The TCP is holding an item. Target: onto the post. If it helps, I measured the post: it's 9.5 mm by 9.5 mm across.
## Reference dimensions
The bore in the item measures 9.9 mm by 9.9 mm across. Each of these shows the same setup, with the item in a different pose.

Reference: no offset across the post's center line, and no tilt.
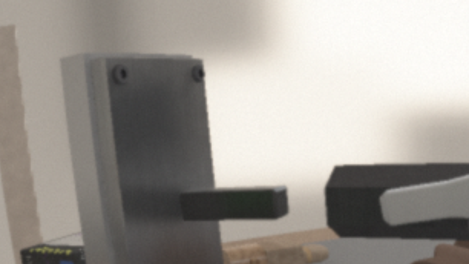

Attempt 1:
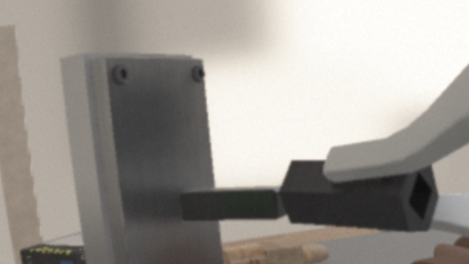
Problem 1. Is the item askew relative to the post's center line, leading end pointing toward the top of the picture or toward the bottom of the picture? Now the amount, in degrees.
2 degrees up

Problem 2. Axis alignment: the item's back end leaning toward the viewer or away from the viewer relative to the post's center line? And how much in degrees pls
15 degrees toward

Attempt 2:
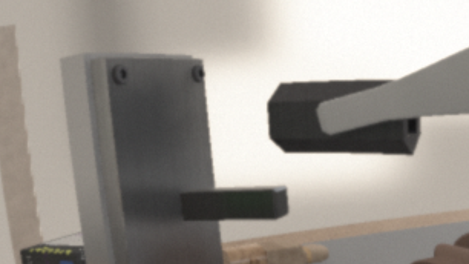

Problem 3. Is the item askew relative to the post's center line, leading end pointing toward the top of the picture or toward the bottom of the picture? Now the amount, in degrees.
3 degrees up

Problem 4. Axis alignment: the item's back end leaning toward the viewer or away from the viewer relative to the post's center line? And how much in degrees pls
1 degree toward

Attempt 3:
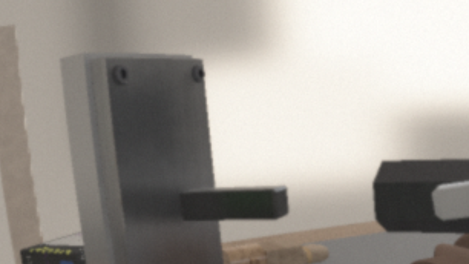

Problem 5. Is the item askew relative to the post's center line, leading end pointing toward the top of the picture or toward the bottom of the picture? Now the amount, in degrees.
0 degrees

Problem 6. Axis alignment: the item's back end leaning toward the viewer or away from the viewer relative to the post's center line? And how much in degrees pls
2 degrees toward

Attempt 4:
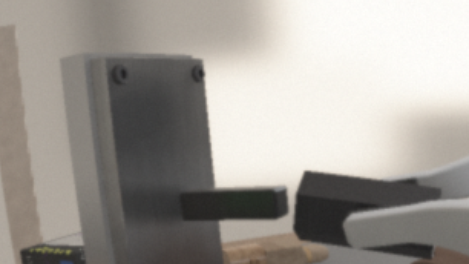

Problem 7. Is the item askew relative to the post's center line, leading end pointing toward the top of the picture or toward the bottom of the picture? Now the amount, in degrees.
8 degrees up

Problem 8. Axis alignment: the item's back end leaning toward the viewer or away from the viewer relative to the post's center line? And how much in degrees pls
12 degrees away

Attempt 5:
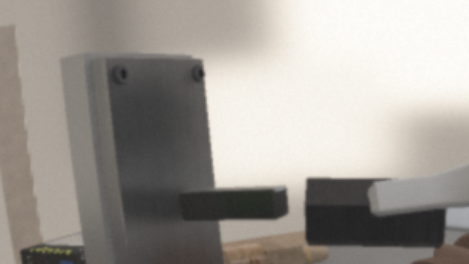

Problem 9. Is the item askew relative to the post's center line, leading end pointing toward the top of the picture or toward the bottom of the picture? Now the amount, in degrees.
1 degree up

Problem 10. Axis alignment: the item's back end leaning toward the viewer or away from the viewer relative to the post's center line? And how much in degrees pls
19 degrees away

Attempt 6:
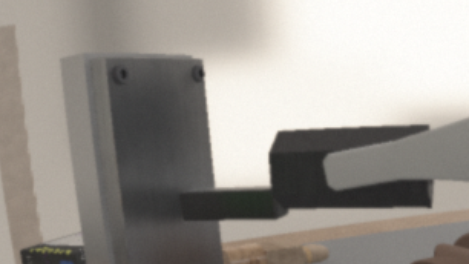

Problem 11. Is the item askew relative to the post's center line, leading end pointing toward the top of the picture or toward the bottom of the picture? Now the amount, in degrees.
0 degrees

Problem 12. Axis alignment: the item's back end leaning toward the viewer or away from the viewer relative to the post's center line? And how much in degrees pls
8 degrees away

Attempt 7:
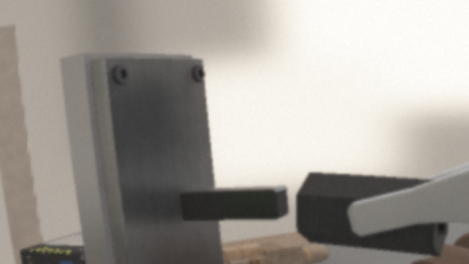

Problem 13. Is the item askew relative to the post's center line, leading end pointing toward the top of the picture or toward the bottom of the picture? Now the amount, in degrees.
4 degrees up
